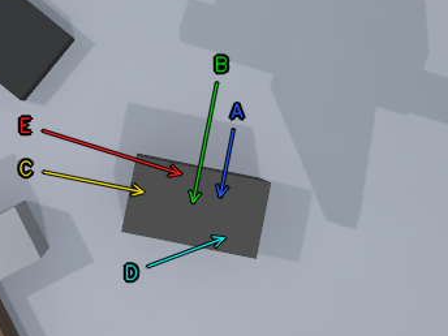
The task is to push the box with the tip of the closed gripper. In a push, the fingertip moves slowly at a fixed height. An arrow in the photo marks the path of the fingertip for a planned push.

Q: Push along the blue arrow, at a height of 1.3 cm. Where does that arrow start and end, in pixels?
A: From [233, 129] to [220, 196]

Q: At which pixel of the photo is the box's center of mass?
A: [193, 203]

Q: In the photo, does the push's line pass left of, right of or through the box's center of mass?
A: Right of it

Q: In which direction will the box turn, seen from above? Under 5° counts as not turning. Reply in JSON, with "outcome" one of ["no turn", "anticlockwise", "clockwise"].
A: {"outcome": "clockwise"}
